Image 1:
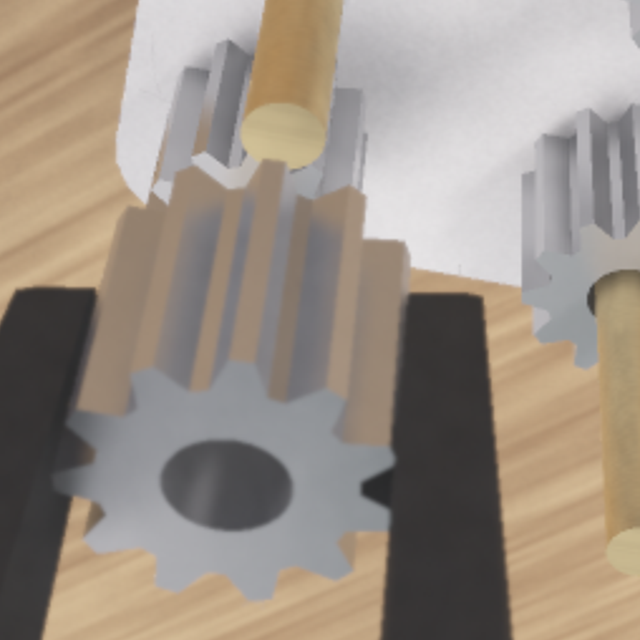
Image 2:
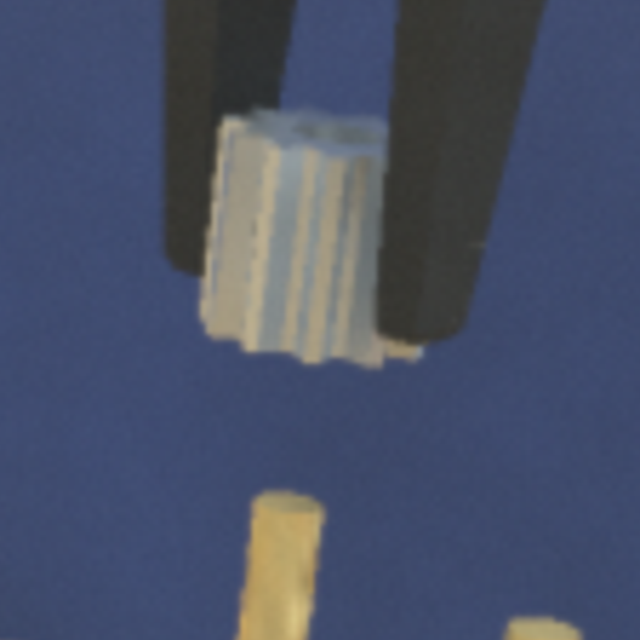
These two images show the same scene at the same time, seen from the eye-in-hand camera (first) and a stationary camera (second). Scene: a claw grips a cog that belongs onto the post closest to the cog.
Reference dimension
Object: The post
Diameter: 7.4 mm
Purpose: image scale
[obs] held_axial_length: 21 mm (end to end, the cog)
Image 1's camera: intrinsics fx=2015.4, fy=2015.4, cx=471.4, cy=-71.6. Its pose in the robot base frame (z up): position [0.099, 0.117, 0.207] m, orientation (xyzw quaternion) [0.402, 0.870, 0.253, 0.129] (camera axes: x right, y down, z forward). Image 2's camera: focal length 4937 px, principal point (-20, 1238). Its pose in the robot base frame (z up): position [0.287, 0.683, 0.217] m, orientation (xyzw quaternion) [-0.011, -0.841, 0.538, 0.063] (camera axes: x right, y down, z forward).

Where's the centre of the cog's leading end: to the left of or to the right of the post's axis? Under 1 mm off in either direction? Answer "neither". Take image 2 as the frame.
neither
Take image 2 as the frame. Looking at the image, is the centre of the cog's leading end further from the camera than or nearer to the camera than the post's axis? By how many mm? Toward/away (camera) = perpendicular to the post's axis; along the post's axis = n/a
0.3 mm further
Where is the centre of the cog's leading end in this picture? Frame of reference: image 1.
(260, 278)
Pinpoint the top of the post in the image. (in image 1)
(283, 136)
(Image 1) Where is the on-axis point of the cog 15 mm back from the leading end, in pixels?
(237, 420)
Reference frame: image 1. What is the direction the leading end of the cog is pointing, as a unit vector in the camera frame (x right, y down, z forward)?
[0.02, -0.54, 0.84]
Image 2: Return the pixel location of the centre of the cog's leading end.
(313, 334)
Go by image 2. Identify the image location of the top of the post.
(289, 503)
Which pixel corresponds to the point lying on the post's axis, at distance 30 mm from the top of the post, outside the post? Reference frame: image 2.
(324, 224)
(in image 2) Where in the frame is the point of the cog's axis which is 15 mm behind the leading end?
(331, 192)
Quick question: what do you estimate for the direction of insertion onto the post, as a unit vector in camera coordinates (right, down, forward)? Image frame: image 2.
[-0.10, 0.91, 0.41]
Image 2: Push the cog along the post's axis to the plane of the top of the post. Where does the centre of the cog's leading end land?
(292, 502)
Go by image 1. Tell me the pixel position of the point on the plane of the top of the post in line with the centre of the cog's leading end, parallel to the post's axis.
(283, 132)
